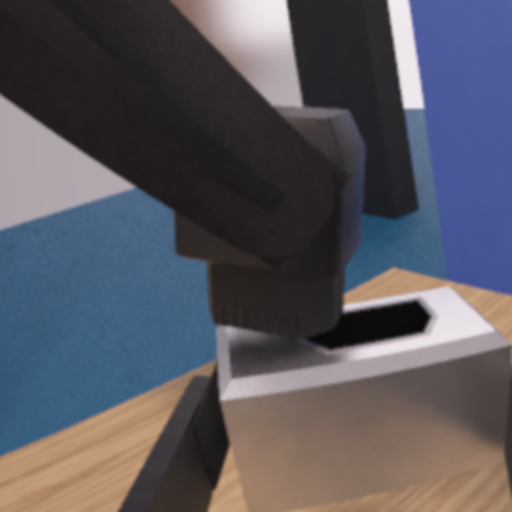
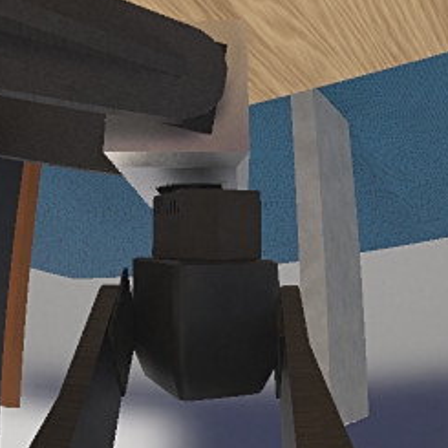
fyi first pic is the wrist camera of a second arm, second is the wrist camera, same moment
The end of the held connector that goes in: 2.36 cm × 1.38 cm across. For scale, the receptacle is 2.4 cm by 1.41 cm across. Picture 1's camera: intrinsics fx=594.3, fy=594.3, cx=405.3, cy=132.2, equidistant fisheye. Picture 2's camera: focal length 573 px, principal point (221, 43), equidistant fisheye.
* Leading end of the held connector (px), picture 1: (271, 316)
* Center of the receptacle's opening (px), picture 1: (367, 325)
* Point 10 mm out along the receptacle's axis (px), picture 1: (363, 275)
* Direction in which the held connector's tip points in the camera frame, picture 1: [-0.06, 0.99, 0.13]
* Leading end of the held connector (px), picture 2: (200, 194)
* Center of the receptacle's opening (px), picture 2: (191, 195)
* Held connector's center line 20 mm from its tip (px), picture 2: (199, 297)
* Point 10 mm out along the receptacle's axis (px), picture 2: (191, 239)
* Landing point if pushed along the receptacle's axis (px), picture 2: (200, 178)
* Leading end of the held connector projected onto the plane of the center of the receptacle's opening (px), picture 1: (273, 332)
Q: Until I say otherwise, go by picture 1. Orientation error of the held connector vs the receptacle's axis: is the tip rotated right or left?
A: Left
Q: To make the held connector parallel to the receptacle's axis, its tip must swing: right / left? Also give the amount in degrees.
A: 6 degrees right
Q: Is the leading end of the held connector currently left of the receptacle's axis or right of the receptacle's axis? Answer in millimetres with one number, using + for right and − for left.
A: -17.1
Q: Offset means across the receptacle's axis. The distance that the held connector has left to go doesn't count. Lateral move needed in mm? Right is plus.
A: 17.1 mm
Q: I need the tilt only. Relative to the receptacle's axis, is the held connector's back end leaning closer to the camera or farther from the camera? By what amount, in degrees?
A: 0 degrees
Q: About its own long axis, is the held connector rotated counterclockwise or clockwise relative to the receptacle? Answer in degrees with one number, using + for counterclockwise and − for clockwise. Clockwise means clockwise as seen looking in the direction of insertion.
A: -26
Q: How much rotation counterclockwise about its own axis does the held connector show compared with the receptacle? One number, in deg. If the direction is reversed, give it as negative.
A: -26
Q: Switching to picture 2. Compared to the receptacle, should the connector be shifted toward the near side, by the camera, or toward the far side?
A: Toward the far side, 17.1 mm.
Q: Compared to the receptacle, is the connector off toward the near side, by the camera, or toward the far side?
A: Toward the near side, 17.1 mm.
